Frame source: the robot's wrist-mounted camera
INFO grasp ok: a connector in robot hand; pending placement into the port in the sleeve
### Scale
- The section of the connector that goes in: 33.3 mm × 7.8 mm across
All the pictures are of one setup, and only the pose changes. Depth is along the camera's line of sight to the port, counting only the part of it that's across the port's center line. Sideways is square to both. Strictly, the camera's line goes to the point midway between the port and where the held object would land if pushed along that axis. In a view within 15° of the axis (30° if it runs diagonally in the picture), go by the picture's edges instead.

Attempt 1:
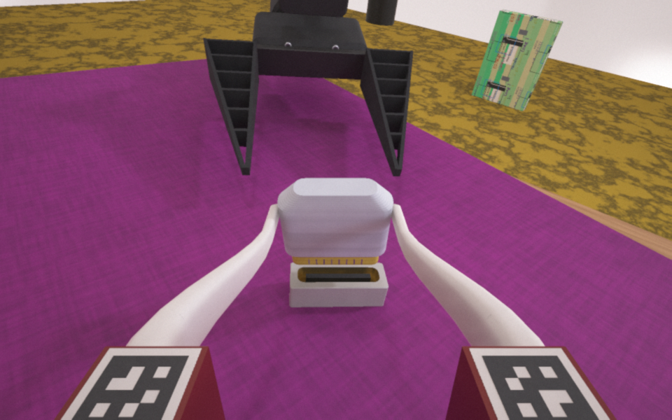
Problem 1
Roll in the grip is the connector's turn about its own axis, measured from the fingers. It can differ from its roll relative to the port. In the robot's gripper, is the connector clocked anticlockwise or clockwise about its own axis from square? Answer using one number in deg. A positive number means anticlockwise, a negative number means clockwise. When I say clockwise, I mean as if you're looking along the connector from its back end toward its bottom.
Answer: 0
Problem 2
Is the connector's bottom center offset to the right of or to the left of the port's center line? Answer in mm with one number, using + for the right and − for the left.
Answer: -2.4
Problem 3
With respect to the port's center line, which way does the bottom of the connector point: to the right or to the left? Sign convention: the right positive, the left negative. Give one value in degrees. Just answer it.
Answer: 5
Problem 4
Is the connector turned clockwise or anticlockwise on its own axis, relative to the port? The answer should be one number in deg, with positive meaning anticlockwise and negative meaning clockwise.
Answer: -5
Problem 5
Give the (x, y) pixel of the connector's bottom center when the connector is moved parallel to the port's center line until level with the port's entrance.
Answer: (332, 273)

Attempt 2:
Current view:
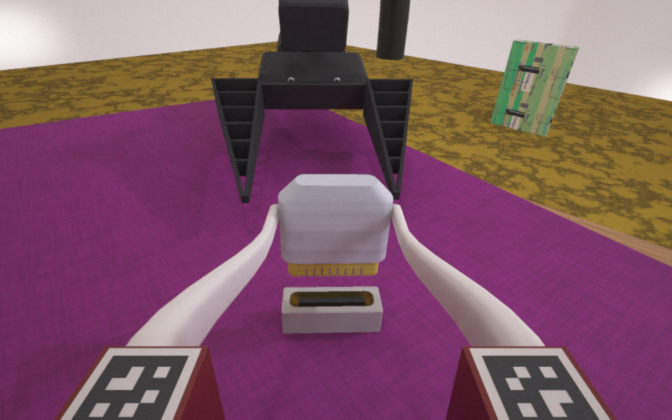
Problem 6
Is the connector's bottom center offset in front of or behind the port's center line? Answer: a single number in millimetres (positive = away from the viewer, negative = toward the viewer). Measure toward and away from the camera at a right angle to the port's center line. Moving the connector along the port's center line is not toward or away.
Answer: 0.0
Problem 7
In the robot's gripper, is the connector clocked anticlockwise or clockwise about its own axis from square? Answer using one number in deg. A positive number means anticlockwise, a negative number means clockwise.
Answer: 3
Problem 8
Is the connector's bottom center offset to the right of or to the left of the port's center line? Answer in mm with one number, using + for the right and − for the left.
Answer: -0.1
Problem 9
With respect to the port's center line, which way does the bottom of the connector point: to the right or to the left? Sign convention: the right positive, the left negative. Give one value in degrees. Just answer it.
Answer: 0
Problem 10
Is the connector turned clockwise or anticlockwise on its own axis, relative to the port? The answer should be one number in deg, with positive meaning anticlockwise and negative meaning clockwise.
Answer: 0
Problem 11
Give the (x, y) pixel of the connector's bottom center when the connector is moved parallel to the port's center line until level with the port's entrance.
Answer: (331, 298)

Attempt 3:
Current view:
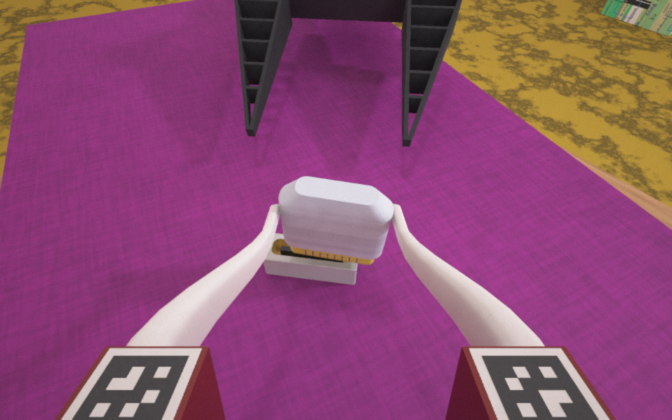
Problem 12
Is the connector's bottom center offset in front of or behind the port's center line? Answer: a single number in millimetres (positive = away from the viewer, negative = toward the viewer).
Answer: -4.8
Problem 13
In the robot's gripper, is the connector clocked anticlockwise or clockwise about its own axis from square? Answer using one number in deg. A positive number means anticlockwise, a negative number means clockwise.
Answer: -9
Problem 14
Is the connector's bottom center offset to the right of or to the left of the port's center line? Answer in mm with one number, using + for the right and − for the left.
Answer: 8.5
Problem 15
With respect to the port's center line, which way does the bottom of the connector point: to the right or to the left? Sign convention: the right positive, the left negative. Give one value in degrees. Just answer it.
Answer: -1
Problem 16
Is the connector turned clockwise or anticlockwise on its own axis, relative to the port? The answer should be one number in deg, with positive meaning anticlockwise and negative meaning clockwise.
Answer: -1
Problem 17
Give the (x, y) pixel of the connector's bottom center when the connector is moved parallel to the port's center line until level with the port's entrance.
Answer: (332, 259)

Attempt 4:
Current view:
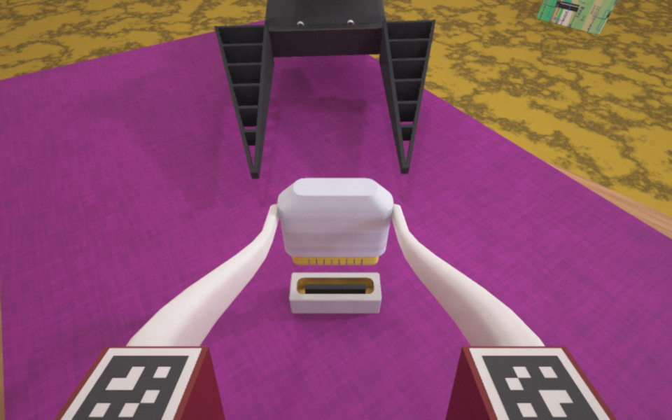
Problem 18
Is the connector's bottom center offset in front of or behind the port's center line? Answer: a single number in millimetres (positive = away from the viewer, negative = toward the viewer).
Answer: 0.0
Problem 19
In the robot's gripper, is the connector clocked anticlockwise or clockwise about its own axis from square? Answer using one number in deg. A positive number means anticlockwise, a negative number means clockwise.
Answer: 0
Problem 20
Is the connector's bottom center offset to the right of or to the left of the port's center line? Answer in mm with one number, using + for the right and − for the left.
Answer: 0.0
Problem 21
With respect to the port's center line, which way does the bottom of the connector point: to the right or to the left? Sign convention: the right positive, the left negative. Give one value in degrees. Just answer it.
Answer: 0
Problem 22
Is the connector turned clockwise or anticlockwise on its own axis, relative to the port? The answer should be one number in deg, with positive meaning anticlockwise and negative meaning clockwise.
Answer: 0
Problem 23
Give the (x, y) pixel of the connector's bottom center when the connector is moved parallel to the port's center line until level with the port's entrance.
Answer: (335, 285)

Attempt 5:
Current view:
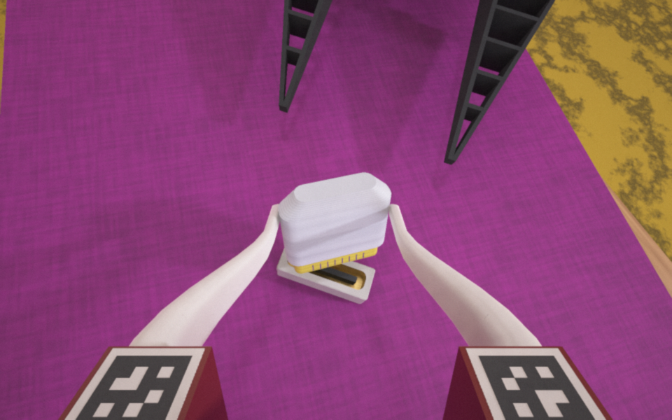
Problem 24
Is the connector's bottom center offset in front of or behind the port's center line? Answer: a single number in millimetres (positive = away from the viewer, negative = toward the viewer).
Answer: 3.1
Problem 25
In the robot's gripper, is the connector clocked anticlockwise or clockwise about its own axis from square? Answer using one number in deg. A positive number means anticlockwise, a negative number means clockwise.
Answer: 17
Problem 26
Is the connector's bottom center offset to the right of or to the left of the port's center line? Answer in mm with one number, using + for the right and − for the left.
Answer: 0.8
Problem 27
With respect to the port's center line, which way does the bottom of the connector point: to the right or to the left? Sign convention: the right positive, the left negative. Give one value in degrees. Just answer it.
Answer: 16
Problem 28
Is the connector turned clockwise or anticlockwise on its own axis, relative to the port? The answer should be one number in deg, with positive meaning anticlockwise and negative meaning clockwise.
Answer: 33
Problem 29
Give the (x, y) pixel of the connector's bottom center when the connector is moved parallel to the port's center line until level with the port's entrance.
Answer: (332, 263)

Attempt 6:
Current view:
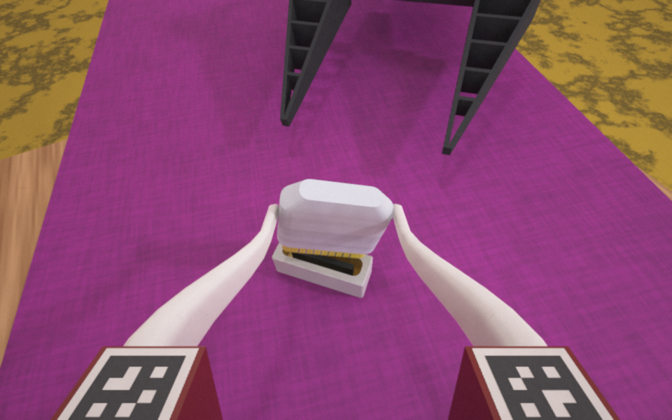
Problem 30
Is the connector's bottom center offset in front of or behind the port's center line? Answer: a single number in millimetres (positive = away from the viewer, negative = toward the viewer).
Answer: 2.0
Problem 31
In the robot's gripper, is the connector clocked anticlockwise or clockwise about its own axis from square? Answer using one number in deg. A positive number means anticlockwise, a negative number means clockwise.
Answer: -1
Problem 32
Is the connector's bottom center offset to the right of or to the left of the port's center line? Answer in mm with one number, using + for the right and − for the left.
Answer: 1.5
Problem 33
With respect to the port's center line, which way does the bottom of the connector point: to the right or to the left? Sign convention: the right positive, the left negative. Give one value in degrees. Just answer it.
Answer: -12
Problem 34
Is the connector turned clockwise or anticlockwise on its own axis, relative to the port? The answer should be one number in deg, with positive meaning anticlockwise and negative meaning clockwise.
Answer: 19
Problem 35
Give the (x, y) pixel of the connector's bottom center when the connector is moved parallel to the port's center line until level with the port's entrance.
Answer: (324, 252)

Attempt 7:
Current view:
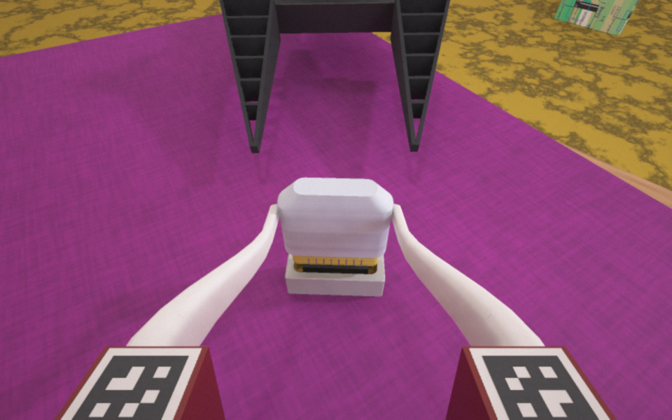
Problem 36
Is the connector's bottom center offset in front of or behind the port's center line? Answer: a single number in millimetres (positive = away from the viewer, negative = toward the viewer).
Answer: 0.0
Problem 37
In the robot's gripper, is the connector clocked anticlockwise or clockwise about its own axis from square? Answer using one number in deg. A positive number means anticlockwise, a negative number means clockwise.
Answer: -2
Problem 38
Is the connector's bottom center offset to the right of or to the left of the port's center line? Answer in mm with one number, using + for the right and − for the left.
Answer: 0.0
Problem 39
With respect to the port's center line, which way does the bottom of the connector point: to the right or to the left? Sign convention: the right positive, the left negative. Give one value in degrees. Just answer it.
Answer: 0
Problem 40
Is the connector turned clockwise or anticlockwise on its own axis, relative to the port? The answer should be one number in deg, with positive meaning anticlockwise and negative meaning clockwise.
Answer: 0
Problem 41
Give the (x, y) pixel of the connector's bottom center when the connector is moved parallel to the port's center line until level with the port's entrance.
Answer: (335, 264)

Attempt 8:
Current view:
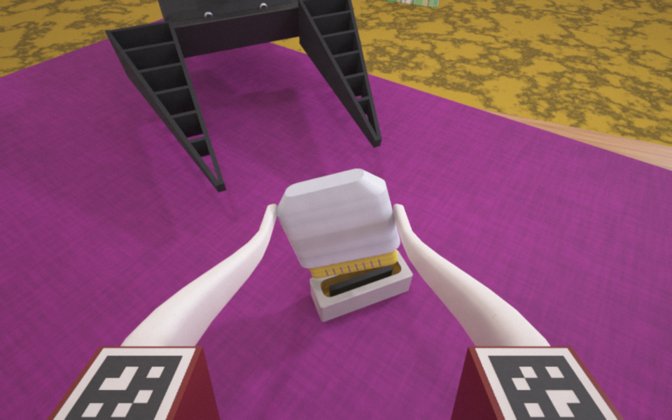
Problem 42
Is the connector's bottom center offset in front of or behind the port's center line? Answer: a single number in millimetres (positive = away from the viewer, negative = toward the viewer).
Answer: -0.7
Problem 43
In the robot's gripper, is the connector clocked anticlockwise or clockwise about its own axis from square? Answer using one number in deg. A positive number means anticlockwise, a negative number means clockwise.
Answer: -2
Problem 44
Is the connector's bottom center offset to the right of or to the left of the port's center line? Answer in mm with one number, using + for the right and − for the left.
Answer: -3.2
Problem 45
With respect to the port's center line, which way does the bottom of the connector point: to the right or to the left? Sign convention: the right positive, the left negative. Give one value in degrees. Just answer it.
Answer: 18
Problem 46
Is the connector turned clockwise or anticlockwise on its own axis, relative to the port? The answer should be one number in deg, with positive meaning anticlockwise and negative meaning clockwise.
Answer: -22
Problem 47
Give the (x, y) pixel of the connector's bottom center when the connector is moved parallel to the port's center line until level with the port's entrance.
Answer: (353, 277)
